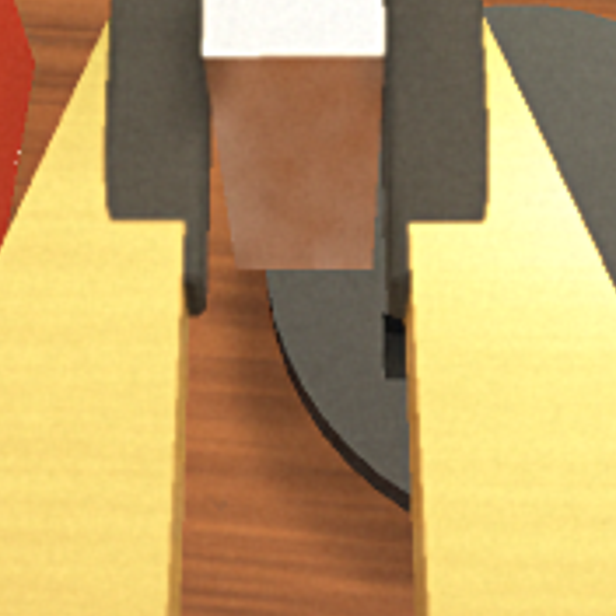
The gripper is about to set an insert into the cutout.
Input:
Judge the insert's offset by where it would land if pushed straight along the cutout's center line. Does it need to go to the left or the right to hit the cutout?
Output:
right
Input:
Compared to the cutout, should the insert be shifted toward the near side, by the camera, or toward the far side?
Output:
Toward the far side, 15 mm.
